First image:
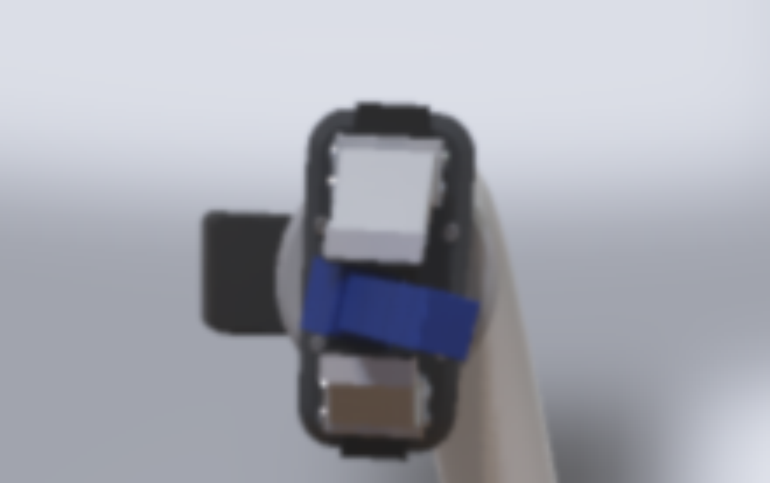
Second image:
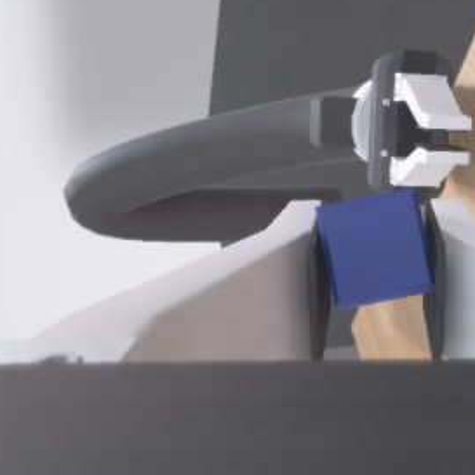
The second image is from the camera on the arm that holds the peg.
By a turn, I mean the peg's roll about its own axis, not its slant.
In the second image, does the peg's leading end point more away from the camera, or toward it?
away
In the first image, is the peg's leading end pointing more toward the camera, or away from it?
toward
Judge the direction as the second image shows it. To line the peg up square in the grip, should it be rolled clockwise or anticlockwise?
clockwise
